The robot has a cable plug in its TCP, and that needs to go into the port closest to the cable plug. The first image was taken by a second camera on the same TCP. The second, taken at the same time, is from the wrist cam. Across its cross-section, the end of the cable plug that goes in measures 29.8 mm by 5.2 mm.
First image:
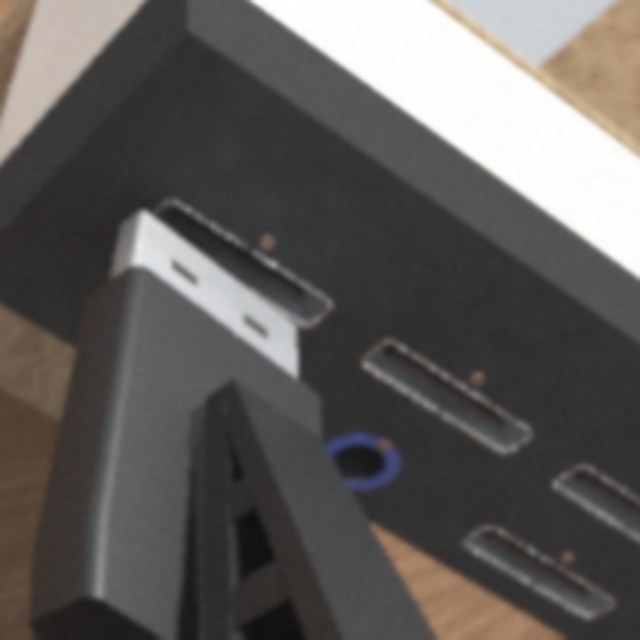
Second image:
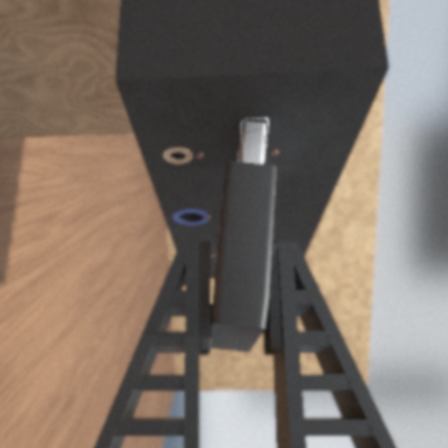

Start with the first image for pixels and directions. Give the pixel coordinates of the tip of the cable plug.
(209, 277)
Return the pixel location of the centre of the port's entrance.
(240, 265)
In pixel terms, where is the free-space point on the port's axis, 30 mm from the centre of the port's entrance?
(257, 468)
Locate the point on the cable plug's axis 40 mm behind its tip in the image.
(186, 604)
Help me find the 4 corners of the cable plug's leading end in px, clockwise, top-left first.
(117, 226), (142, 208), (298, 326), (272, 342)
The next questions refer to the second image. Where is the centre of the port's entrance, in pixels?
(252, 153)
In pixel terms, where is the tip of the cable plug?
(248, 157)
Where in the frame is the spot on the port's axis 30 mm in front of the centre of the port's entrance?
(256, 259)
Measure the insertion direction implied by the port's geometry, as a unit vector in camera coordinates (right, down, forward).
[0.00, -0.95, 0.30]
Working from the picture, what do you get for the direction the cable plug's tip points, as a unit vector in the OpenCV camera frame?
[0.10, -0.94, 0.33]
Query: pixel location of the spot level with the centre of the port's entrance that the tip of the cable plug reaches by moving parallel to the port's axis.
(247, 143)
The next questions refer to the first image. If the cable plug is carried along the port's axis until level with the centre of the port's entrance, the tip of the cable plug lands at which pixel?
(208, 255)
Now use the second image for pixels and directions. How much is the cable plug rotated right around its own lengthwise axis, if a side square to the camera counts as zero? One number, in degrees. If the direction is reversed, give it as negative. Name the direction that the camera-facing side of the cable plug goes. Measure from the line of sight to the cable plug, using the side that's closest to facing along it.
+3.2
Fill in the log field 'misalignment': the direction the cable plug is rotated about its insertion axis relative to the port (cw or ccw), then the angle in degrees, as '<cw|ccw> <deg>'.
cw 4.1
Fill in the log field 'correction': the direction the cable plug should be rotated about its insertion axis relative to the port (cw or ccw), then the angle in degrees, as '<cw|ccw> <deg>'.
ccw 4.1
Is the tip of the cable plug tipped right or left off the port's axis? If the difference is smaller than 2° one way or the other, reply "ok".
Right
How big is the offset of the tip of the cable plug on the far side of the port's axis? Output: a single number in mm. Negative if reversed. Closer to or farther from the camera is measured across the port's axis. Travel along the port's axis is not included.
-4.8
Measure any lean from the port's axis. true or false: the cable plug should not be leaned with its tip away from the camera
true
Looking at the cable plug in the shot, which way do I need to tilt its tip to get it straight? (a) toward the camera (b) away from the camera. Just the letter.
a
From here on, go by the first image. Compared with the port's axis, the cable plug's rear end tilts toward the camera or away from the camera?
Away
